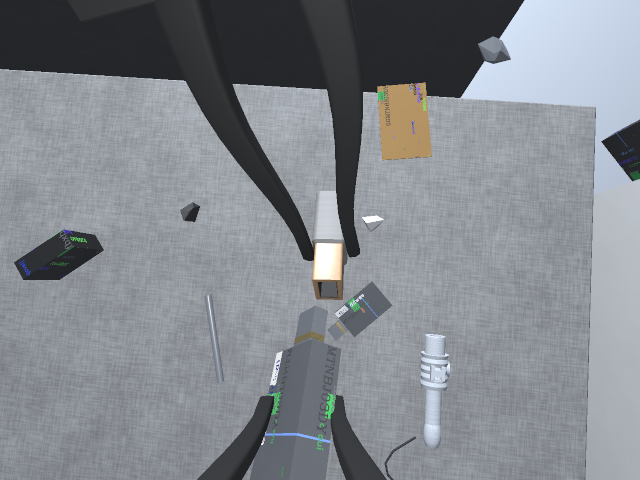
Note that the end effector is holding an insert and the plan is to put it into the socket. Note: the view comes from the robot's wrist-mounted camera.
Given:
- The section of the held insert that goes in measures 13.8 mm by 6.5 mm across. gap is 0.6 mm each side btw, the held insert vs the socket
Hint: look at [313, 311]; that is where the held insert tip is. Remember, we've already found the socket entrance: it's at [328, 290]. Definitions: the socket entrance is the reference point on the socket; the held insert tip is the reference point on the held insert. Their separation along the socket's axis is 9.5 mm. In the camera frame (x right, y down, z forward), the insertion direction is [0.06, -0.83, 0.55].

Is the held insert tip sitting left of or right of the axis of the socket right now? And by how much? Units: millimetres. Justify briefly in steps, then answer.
Tip at [313, 311], socket at [328, 290]
Gap along the axis ≈ 9.5 mm
Pushed straight in, it lands at [315, 292]
Its miss has a component of 12.8 px left
Scale that way ≈ 2.24 px/mm
Offset = 12.8 / 2.24 = 5.7 mm
Answer: 5.7 mm left

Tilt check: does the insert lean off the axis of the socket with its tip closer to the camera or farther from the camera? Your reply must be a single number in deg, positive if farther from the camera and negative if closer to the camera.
-1

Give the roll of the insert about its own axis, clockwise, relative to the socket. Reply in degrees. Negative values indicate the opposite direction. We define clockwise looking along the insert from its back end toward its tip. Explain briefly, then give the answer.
Across its tip, its midline runs from [307, 309] to [319, 314]
Matched to the socket, that would run from [306, 311] to [320, 312]
So it's rolled about 36° clockwise
Answer: 36

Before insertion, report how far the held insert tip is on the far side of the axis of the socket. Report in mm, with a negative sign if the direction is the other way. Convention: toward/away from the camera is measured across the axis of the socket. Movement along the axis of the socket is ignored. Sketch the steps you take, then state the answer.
Tip at [313, 311], socket at [328, 290]
Gap along the axis ≈ 9.5 mm
Pushed straight in, it lands at [315, 292]
Its miss has a component of 2.8 px farther from the camera
Scale that way ≈ 0.98 px/mm
Offset = 2.8 / 0.98 = 2.9 mm
Answer: 2.9

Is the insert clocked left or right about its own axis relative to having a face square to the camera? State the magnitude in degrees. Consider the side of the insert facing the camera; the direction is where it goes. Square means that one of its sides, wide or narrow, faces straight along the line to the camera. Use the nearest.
27° right

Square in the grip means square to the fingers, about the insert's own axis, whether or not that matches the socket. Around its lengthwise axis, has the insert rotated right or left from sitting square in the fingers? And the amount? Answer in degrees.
31° right

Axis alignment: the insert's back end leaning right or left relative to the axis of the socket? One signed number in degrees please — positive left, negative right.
5

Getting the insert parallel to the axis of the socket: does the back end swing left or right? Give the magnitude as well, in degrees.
5° right
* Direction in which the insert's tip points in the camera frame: [0.15, -0.83, 0.54]
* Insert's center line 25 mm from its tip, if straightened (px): [309, 370]
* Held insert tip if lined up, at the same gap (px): [327, 310]
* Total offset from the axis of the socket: 6.4 mm
